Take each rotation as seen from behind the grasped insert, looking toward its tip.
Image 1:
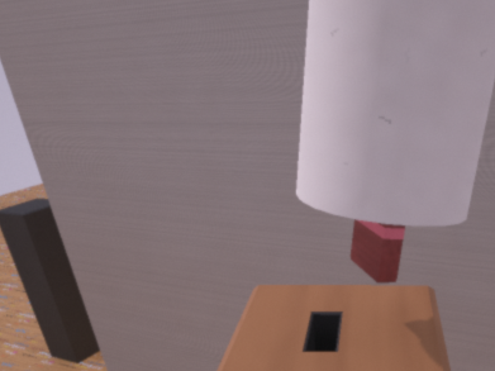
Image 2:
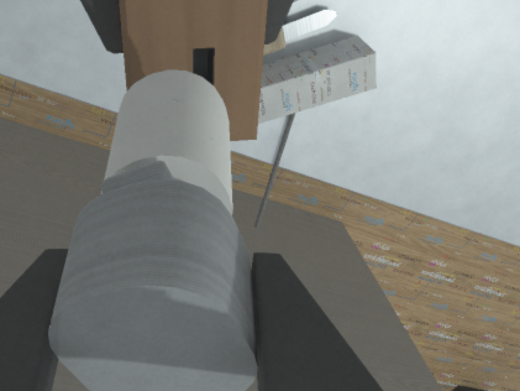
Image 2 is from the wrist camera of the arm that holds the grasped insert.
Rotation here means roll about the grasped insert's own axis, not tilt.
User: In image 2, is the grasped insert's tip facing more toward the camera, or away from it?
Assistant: away

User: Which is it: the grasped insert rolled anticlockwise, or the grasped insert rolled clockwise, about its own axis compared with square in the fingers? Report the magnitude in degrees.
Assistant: 23° anticlockwise
